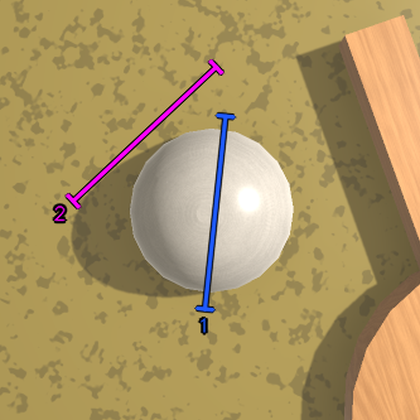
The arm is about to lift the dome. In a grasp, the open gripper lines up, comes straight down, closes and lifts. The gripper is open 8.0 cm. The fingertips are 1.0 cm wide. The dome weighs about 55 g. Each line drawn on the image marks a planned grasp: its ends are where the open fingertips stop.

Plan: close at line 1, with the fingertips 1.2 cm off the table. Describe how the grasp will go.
It's held firmly, and lifts cleanly.
